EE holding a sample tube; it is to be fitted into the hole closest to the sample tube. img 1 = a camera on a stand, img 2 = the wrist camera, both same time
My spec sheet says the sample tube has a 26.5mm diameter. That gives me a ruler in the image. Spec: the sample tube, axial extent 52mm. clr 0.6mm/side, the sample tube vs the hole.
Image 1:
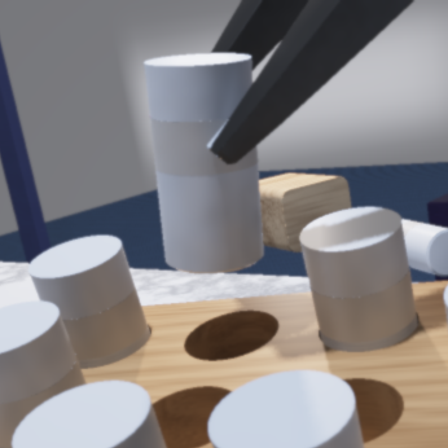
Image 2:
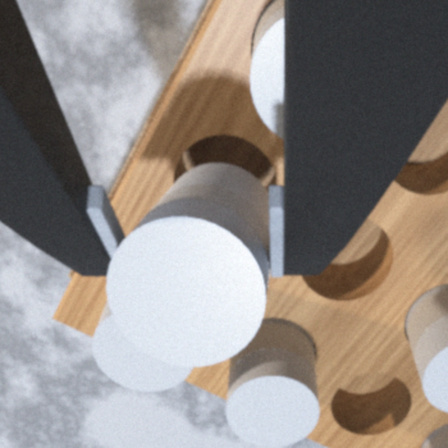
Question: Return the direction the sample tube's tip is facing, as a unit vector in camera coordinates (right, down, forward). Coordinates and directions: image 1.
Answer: [0.04, 0.93, 0.37]
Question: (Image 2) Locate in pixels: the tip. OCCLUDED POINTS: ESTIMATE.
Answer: (220, 219)
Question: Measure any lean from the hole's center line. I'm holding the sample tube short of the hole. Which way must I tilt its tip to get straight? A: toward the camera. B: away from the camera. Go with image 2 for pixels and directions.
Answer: A
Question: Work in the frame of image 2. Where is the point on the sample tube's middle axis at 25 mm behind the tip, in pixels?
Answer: (207, 249)
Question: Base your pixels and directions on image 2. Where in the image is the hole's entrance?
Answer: (225, 187)
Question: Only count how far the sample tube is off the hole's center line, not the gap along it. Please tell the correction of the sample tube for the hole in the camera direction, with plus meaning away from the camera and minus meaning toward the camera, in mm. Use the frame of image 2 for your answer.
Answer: +1.1 mm
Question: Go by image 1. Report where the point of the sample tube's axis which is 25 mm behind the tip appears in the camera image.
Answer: (207, 167)
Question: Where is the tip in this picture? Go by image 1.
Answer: (215, 259)
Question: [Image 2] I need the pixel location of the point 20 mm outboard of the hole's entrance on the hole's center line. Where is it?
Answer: (221, 218)
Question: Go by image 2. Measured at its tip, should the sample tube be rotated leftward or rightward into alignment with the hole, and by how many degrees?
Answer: Leftward, 4°
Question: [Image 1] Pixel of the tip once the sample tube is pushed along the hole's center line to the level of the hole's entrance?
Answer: (235, 333)
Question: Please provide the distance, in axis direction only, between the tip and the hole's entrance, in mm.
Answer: 23.5
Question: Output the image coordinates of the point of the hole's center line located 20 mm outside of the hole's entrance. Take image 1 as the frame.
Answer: (214, 271)
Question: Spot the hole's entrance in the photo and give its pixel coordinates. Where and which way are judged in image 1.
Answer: (231, 334)
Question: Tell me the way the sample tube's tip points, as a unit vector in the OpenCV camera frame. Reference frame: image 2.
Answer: [-0.01, -0.46, 0.89]
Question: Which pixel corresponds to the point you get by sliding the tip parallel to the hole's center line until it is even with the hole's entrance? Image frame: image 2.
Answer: (226, 183)
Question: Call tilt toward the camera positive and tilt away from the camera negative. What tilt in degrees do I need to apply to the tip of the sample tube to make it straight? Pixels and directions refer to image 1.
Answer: -4°
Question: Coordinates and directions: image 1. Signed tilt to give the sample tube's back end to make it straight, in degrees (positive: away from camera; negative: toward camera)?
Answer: -4°
